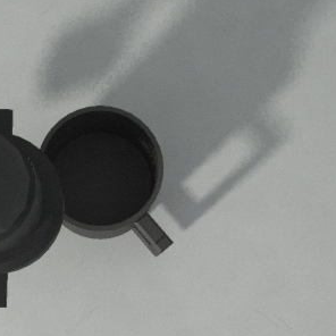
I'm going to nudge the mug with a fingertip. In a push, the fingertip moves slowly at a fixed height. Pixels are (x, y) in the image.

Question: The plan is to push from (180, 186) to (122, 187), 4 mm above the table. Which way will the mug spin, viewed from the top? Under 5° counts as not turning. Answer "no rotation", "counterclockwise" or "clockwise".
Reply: no rotation
